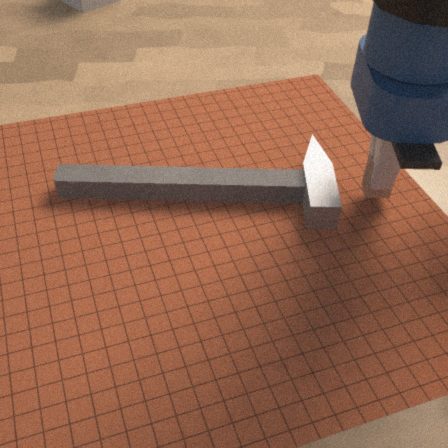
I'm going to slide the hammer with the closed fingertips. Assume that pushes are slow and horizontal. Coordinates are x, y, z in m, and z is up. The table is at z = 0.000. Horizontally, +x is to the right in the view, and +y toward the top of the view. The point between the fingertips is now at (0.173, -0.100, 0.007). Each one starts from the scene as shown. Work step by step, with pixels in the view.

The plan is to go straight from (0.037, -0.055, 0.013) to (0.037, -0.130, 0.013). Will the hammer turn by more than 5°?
Center of mass: (300, 186)
Path: (196, 144) to (193, 209)
Looking along the push, its line passes 0.079 m right of the center of mass.
Pushing on the right turns it counterclockwise.
Answer: Yes.

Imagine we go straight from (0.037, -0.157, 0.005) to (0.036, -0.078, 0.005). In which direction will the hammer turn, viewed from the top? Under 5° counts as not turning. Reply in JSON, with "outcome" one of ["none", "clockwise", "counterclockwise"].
Center of mass: (300, 186)
Path: (192, 244) to (195, 171)
Looking along the push, its line passes 0.079 m left of the center of mass.
Pushing on the left turns it clockwise.
Answer: {"outcome": "clockwise"}

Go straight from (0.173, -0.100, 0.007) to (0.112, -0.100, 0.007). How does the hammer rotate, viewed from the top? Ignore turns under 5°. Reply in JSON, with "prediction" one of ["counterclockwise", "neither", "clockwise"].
Center of mass: (300, 186)
Path: (375, 191) to (295, 189)
The line of the push goes through the center of mass.
That leaves almost no lever to turn it.
Answer: {"prediction": "neither"}

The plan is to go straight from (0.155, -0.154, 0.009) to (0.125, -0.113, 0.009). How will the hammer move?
Center of mass: (300, 186)
Path: (364, 240) to (315, 199)
The line of the push goes through the center of mass.
That leaves almost no lever to turn it.
Answer: It slides along with almost no turn.

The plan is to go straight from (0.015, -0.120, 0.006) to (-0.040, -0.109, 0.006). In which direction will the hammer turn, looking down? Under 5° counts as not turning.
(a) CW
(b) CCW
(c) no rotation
Center of mass: (300, 186)
Path: (163, 205) to (89, 193)
Looking along the push, its line passes 0.040 m left of the center of mass.
The fingertip meets that side 78° from head-on, so it slides along it, and the force ends up near the center of mass.
Answer: c
